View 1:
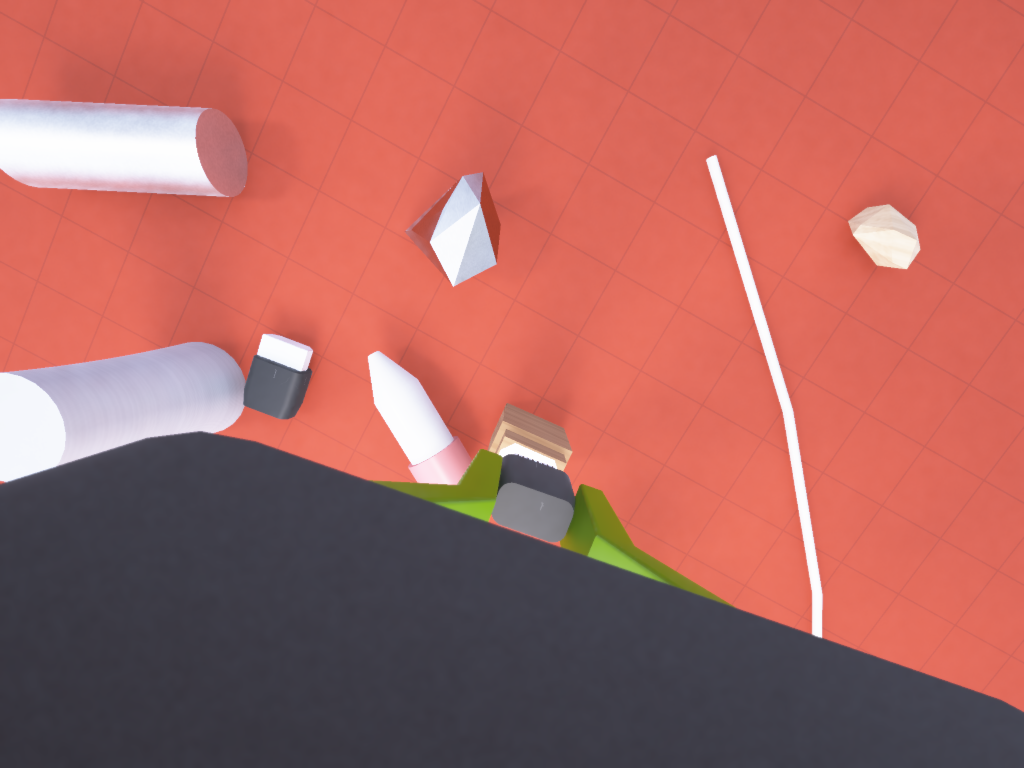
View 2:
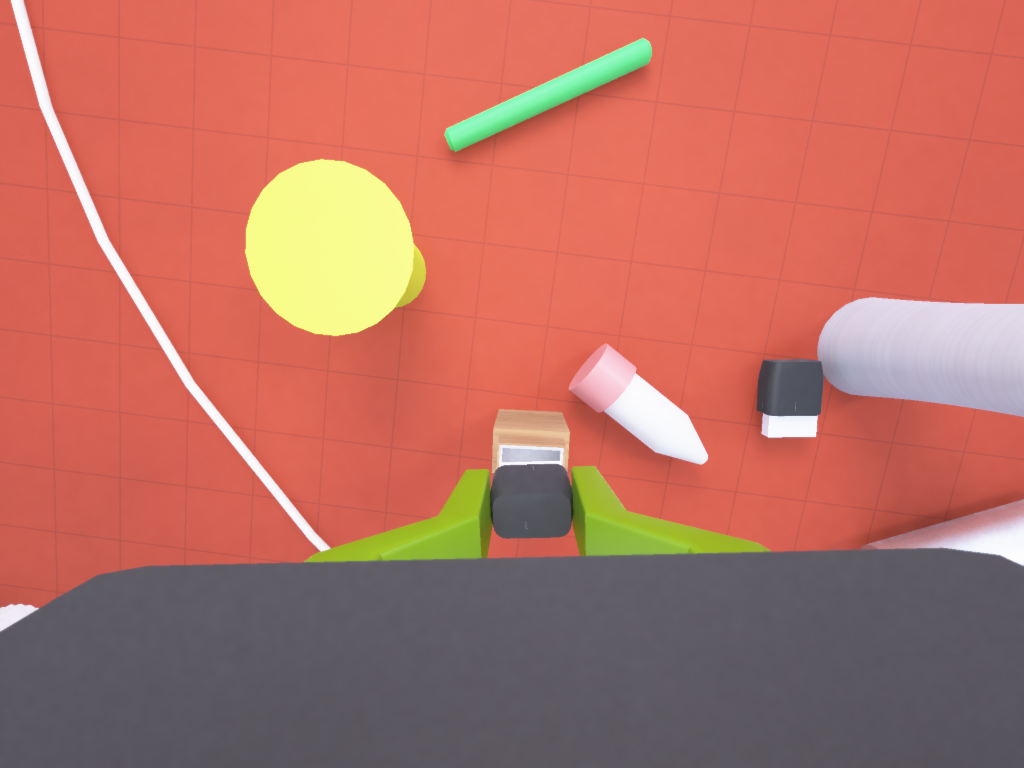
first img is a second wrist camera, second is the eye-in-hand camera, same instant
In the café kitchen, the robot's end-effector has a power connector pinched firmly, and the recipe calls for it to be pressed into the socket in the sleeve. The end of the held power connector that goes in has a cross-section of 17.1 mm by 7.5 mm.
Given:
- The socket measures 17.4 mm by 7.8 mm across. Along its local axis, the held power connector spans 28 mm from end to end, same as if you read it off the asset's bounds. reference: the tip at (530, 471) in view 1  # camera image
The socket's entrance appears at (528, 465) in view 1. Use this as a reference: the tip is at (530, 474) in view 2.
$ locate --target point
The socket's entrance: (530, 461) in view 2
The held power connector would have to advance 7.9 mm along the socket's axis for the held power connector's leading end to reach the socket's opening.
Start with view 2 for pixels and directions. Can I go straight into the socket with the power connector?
No. Twist the power connector 4.7° clockwise, as seen from its tail end. Move the power connector 1.1 mm to the near side. Then push it straight in.
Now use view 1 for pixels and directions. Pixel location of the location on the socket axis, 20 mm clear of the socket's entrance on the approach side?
(529, 490)
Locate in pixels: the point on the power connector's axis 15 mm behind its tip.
(531, 491)
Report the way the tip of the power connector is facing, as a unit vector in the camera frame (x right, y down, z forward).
[0.03, -0.14, 0.99]
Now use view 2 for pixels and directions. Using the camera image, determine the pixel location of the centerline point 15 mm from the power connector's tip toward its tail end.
(531, 494)
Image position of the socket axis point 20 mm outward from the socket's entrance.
(531, 485)
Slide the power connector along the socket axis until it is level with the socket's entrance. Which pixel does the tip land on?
(530, 465)
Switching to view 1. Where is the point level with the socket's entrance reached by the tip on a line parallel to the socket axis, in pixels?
(530, 462)
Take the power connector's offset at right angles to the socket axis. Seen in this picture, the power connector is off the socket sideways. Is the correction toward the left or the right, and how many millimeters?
Toward the left, 0.6 mm
